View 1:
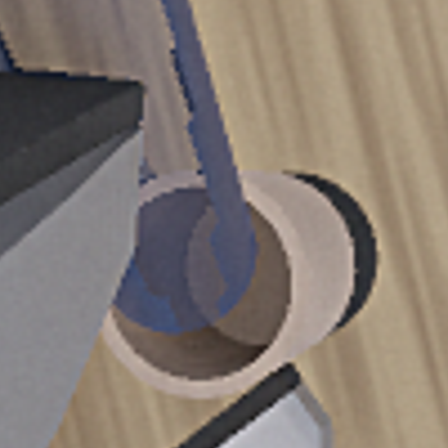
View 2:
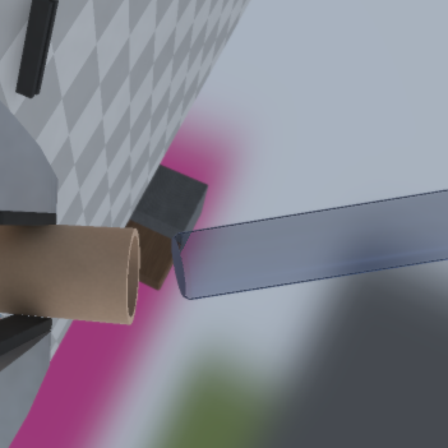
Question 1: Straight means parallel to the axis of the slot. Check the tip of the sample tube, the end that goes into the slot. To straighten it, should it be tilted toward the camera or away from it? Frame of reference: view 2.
Away from it
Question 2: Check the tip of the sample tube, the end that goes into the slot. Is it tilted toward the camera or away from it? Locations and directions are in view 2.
Toward the camera
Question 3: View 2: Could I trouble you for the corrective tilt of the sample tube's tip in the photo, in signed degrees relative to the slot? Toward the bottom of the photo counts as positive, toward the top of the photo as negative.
-13°
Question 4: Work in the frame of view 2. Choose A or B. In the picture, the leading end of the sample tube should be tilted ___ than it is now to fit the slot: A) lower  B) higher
B
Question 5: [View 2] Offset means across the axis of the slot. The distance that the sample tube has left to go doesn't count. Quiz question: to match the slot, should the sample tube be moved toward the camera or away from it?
Toward it
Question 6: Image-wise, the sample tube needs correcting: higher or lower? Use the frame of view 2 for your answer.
Lower
